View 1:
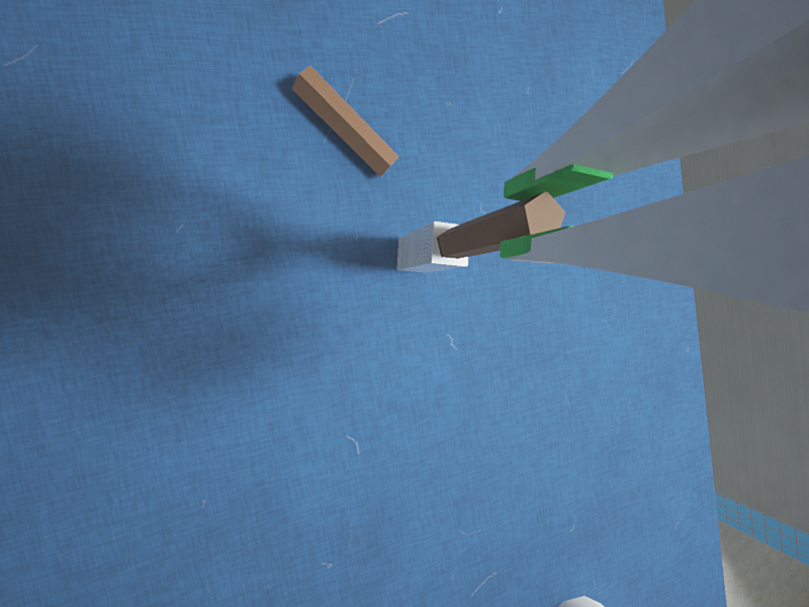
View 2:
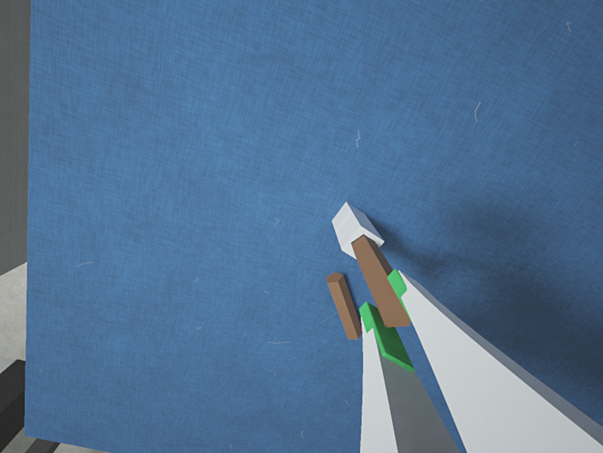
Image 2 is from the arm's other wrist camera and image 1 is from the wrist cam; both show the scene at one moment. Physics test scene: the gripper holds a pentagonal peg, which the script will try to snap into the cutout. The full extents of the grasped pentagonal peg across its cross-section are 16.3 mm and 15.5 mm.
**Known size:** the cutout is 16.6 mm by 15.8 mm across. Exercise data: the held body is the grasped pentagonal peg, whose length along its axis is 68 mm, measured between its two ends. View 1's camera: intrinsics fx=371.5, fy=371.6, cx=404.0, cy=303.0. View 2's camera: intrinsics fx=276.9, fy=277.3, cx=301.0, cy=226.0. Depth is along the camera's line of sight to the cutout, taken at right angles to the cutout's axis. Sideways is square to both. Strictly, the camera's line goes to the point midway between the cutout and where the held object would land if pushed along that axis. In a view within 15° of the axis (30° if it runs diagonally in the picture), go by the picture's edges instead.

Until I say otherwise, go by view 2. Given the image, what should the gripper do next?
It's lined up and straight, so push it straight in.
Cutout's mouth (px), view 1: x=451, y=244
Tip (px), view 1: x=452, y=243
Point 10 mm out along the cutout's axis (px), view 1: x=460, y=241
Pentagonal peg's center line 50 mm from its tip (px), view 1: x=511, y=226
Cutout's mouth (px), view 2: x=363, y=245
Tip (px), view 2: x=363, y=246
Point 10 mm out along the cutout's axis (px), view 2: x=366, y=252
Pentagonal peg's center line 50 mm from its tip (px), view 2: x=385, y=289
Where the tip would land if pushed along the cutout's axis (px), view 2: x=362, y=245
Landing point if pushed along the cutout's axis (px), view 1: x=451, y=244

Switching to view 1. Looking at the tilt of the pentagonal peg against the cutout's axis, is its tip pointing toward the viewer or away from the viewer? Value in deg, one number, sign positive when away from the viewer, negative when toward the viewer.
-0.1
